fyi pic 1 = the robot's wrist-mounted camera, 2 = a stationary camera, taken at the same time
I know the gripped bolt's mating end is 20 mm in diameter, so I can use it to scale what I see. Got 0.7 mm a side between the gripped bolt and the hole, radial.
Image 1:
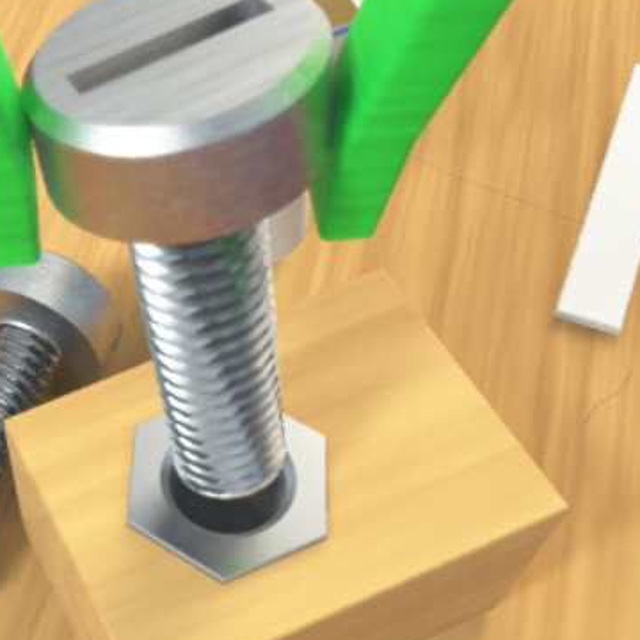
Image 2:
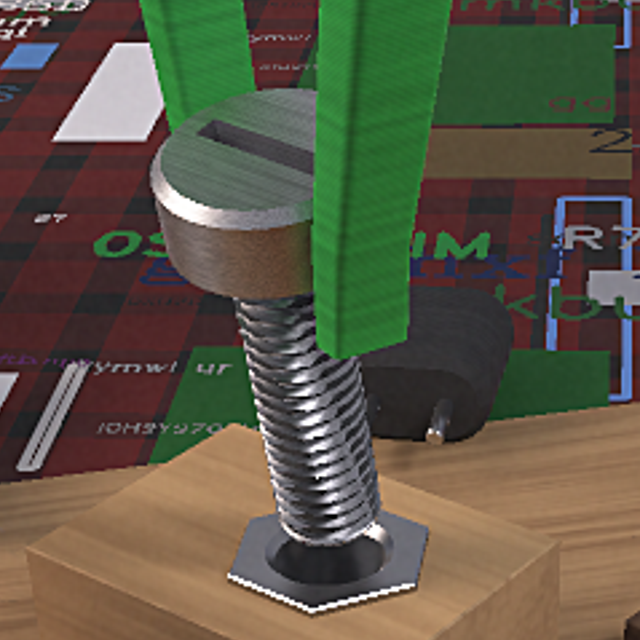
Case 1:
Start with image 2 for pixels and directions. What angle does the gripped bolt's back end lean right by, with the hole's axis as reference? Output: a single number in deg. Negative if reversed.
-5

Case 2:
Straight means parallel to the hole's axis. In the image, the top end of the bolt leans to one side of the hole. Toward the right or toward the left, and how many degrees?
Toward the left, 5°

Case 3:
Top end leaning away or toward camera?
toward

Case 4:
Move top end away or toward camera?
away

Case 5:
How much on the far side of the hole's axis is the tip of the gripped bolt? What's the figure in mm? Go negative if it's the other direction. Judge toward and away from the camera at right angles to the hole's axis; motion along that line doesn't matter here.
0
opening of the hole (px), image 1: (227, 477)
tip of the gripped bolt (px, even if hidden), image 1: (229, 456)
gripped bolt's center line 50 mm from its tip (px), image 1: (197, 235)
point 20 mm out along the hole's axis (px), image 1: (237, 419)
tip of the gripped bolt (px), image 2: (330, 512)
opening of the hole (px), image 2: (329, 550)
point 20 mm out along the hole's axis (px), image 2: (323, 458)
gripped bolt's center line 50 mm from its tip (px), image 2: (292, 299)
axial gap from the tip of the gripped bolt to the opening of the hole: 8 mm
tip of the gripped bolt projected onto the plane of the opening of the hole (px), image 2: (332, 550)
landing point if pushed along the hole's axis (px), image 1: (226, 479)
